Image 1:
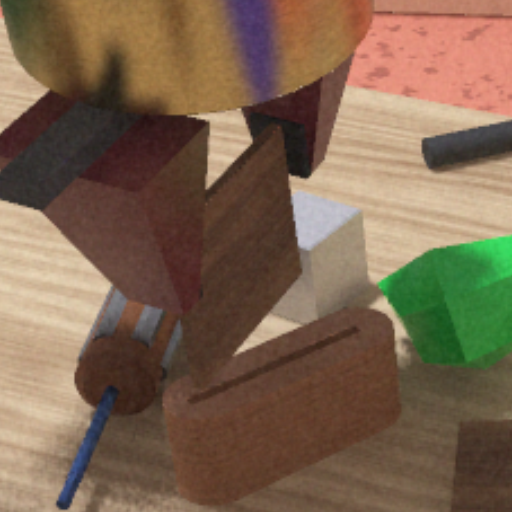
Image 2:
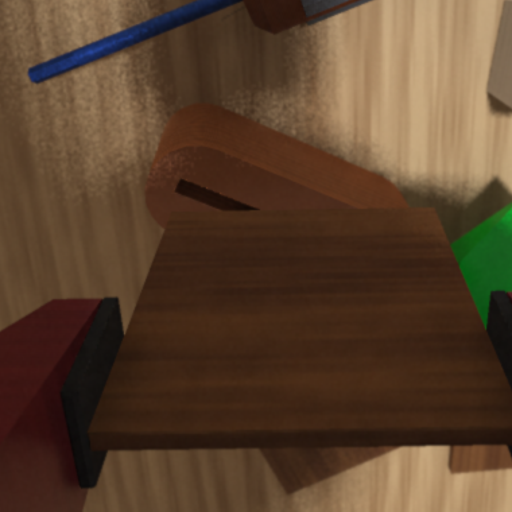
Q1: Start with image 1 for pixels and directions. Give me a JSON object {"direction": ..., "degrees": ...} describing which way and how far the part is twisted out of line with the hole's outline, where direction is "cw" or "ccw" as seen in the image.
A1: {"direction": "ccw", "degrees": 27.8}

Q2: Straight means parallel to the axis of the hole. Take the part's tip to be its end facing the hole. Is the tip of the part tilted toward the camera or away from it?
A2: away

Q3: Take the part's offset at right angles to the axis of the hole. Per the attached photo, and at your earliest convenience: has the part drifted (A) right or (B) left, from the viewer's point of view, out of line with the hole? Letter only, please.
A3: B

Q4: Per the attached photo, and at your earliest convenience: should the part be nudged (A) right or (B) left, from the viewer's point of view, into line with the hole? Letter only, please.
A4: A

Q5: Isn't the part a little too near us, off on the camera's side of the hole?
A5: No

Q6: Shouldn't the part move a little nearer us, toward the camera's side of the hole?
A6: Yes

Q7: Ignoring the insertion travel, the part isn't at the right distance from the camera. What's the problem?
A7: It's too far from the camera.
